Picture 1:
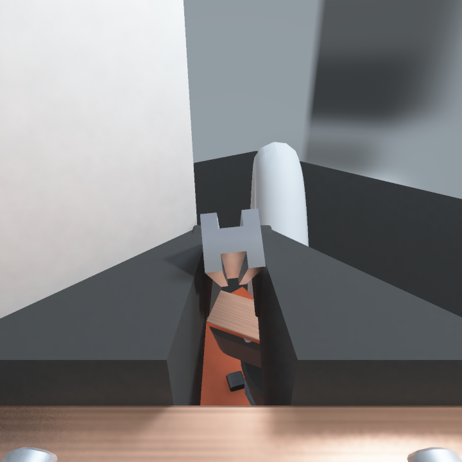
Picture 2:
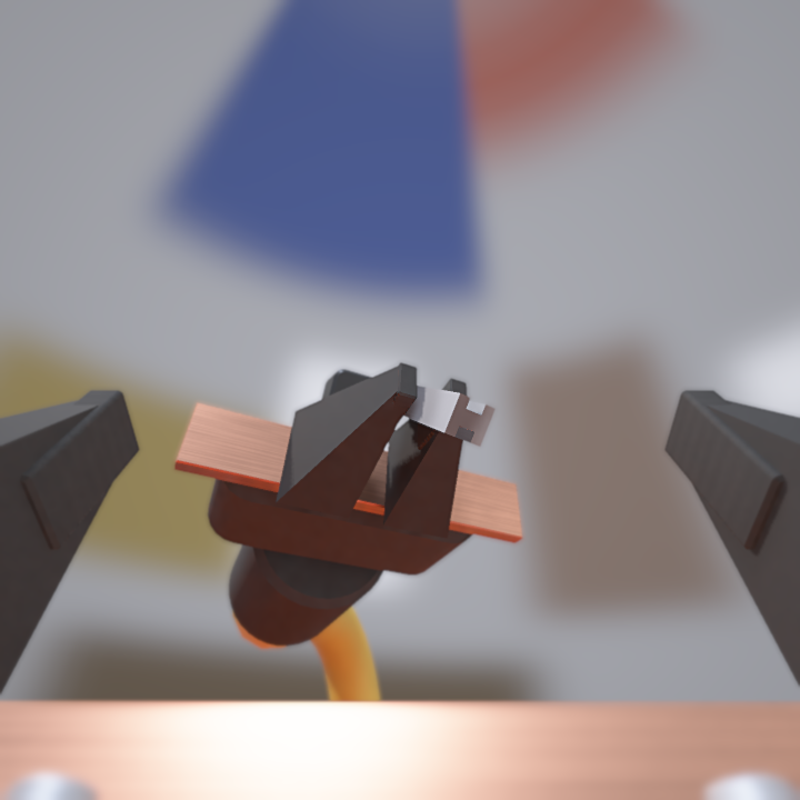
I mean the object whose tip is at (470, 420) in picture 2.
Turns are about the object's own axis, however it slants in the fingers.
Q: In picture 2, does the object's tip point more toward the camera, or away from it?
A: Toward
